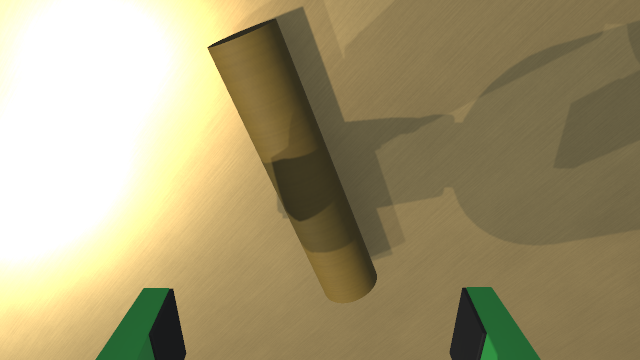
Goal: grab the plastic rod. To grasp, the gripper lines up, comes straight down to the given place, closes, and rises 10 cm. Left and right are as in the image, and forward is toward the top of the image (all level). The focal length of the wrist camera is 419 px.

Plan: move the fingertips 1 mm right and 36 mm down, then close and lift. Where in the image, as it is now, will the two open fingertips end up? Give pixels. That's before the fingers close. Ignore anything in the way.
(215, 239) and (427, 239)

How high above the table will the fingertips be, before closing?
20 mm

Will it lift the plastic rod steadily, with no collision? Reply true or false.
false

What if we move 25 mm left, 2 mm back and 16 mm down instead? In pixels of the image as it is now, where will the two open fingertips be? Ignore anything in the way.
(112, 285) and (354, 284)

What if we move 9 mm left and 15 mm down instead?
(164, 283) and (408, 282)
